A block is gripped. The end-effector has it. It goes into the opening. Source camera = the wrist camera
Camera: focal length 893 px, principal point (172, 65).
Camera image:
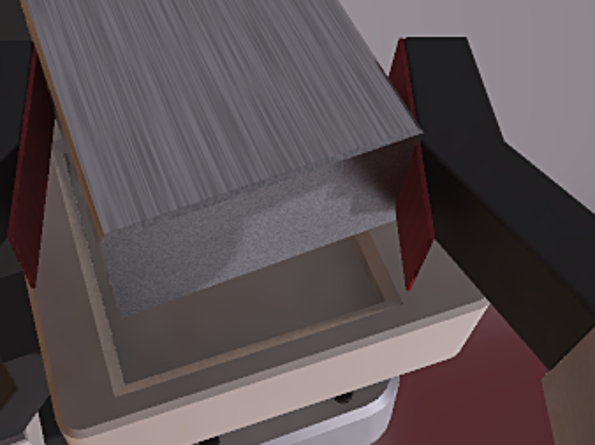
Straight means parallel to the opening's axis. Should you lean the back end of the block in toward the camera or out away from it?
toward

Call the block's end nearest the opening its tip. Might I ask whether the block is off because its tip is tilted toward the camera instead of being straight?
Yes

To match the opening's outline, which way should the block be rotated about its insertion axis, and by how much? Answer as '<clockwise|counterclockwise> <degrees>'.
clockwise 2.6

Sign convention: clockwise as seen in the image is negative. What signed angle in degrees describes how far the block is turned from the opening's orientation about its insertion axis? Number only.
2.6

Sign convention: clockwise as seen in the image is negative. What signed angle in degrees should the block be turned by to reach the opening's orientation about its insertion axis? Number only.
-2.6

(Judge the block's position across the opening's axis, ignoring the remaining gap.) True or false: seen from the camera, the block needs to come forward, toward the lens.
False

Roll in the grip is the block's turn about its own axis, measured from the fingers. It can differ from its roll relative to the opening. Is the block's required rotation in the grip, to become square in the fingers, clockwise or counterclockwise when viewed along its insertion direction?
Clockwise

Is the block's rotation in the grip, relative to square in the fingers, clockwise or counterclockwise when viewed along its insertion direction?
Counterclockwise
